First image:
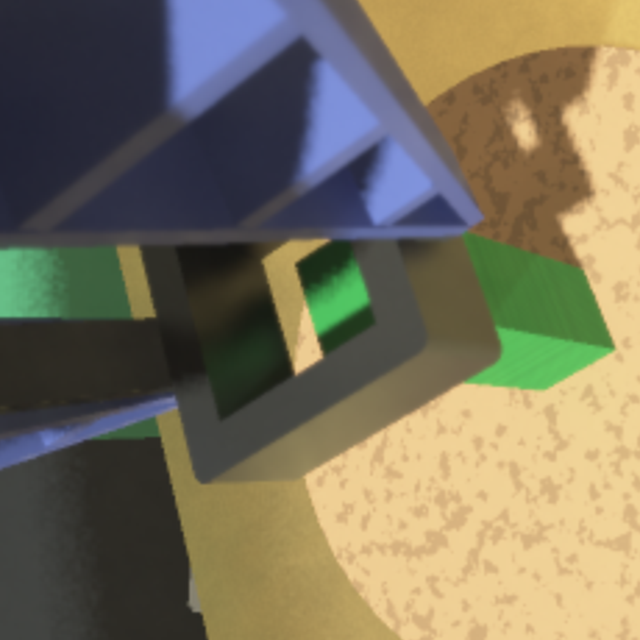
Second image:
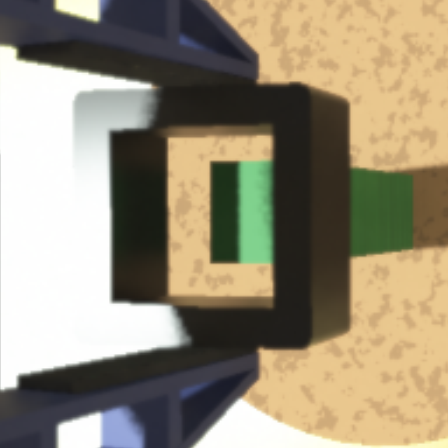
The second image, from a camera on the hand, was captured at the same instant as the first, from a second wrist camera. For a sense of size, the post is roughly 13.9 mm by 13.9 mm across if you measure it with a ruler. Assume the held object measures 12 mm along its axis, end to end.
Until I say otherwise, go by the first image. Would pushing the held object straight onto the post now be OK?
Yes. It's lined up and straight, so guide it straight on.
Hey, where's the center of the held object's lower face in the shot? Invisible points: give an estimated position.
[353, 295]
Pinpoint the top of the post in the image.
[353, 286]
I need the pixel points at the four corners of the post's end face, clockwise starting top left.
[294, 263], [381, 204], [418, 312], [326, 369]
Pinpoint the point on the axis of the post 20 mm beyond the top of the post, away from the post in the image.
[206, 256]
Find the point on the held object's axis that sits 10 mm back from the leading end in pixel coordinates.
[284, 282]
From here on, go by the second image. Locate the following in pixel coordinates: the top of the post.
[257, 212]
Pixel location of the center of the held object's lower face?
[241, 216]
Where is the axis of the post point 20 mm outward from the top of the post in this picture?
[169, 211]
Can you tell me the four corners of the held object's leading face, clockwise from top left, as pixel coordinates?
[135, 102], [351, 95], [352, 335], [136, 330]
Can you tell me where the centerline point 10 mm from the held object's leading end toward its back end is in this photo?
[199, 216]
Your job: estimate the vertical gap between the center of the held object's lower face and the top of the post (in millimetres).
1
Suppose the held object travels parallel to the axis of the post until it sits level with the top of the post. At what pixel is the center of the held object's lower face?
[246, 216]
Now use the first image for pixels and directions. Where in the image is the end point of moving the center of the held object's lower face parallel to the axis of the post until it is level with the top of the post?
[361, 297]
